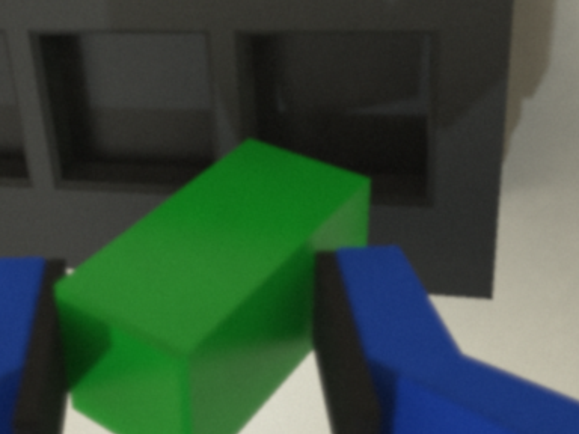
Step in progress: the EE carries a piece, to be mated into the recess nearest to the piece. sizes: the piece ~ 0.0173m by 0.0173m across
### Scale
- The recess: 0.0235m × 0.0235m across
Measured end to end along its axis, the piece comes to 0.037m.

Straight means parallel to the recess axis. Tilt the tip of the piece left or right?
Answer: Left
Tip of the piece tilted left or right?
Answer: Right
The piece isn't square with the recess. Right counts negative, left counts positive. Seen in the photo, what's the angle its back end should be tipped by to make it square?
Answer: -24°
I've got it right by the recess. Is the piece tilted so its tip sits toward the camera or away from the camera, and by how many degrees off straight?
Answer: Tip toward the camera, 5°
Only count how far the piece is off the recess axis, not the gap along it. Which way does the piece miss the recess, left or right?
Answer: left
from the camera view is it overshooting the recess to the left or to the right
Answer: to the left
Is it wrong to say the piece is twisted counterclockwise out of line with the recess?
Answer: Yes
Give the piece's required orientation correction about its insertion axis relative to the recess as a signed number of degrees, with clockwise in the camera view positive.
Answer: -3°
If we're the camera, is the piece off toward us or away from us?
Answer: away from us
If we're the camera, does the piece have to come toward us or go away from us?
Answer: toward us
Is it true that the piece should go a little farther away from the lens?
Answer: No
